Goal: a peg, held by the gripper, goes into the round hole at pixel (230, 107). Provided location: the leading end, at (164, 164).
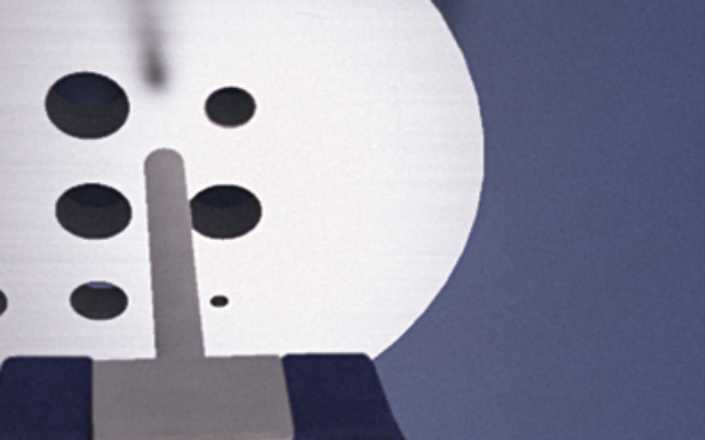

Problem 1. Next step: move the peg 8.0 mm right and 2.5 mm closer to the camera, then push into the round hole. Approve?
No. Tilt the peg's rear end 3° left and 5° farther from the camera, pivoting on its leading end. Then make that move, and guide it straight in.
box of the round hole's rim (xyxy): [204, 87, 255, 127]
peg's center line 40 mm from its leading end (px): (185, 418)
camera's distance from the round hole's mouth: 13.8 cm
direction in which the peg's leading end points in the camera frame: [-0.08, -0.67, 0.73]
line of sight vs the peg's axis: 35°
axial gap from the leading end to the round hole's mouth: 7.1 mm
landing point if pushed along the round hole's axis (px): (164, 126)
